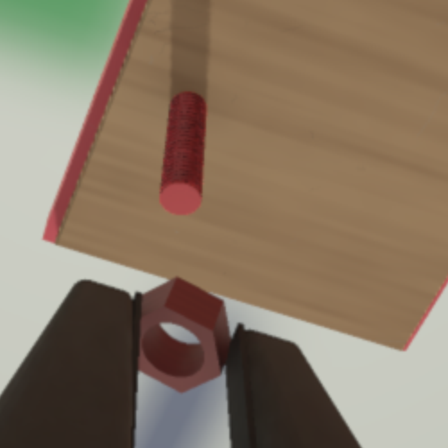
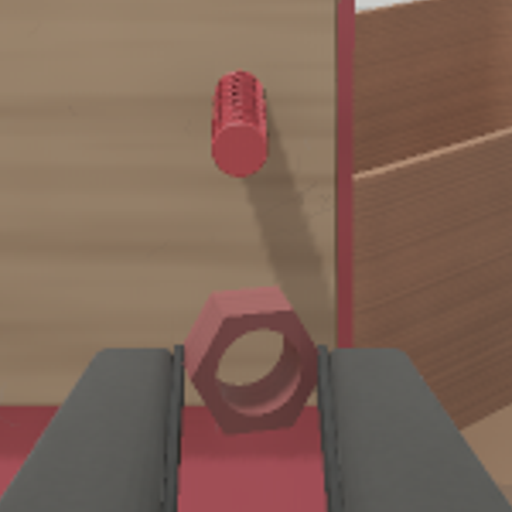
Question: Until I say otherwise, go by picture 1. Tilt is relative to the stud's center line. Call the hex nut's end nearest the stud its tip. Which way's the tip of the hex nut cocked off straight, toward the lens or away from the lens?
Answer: Away
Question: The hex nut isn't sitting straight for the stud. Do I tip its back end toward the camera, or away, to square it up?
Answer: Away
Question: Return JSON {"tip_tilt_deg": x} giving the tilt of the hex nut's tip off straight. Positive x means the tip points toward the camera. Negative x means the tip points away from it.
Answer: {"tip_tilt_deg": -4}
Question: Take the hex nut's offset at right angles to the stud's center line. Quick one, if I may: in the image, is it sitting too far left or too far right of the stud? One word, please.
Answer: right
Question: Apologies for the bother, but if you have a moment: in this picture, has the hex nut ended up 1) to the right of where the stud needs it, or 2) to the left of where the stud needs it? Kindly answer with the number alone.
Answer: 1
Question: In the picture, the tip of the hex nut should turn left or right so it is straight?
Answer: left
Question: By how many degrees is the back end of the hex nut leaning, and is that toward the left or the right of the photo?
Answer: 13°, toward the left.
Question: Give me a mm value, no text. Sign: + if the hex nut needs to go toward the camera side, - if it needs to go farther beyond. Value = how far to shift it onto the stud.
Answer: -7
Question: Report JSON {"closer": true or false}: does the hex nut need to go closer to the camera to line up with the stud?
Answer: {"closer": false}
